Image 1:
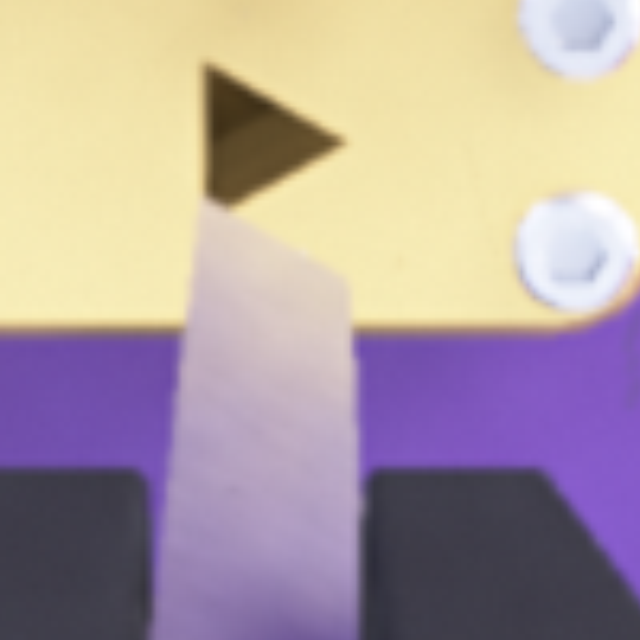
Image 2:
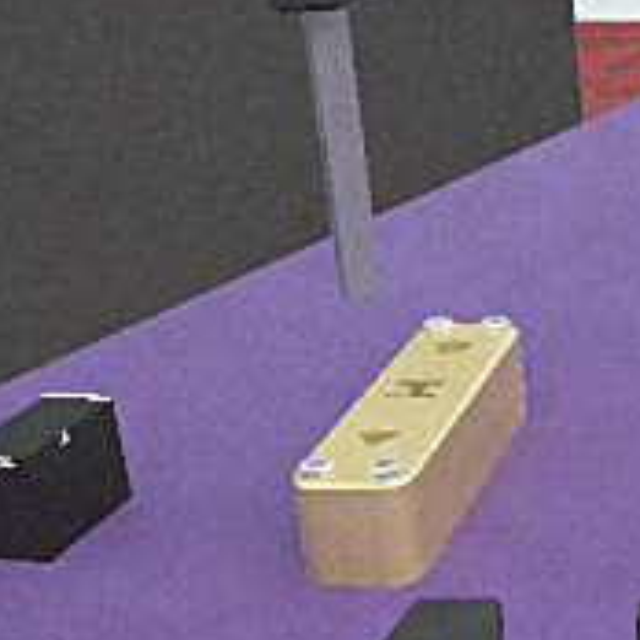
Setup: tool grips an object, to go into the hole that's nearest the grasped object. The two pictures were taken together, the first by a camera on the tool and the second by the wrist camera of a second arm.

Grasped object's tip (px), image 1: (249, 279)
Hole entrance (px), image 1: (251, 142)
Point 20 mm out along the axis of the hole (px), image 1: (249, 232)
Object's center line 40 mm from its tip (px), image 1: (235, 552)
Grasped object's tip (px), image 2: (357, 296)
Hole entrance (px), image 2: (377, 436)
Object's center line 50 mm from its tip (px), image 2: (320, 21)
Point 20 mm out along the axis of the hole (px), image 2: (364, 339)
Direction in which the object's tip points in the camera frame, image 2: [0.08, 0.90, 0.44]
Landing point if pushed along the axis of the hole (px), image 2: (376, 437)
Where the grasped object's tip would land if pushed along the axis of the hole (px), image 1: (253, 145)
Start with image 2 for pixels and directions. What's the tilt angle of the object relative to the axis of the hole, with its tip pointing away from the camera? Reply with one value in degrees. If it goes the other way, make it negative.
-0.4
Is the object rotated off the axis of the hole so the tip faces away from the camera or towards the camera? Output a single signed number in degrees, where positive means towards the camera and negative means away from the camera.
0.4
